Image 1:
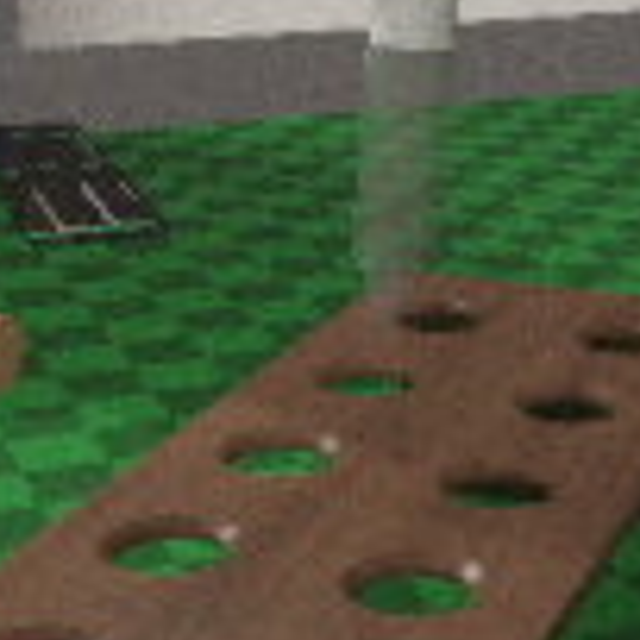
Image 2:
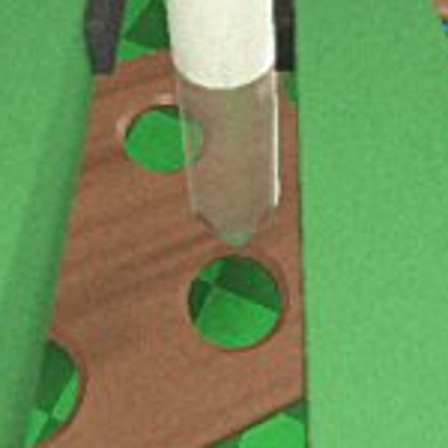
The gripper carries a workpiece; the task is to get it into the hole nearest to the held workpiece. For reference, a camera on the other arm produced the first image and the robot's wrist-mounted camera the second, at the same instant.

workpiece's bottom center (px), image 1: [388, 325]
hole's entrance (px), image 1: [367, 376]
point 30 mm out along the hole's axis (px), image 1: [368, 175]
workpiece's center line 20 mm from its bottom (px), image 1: [400, 188]
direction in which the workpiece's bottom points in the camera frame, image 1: [-0.09, 0.99, 0.05]
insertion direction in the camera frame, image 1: [-0.01, 0.99, 0.13]
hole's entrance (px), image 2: [234, 294]
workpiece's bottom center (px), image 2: [237, 236]
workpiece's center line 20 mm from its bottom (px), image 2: [231, 152]
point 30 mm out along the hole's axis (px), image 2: [250, 173]
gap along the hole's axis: 8.5 mm
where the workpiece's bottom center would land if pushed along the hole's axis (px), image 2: [233, 267]
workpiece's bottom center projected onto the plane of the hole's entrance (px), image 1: [388, 382]
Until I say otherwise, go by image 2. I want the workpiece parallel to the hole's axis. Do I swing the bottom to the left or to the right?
left
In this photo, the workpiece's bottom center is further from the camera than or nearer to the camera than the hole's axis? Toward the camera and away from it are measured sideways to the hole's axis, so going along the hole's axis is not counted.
further
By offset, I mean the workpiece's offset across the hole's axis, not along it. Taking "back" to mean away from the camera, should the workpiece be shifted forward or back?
forward
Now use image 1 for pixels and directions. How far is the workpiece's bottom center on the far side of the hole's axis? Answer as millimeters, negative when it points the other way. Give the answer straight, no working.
-2.8
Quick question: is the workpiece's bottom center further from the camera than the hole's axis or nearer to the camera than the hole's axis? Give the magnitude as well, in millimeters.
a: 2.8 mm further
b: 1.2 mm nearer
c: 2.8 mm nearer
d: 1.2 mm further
c
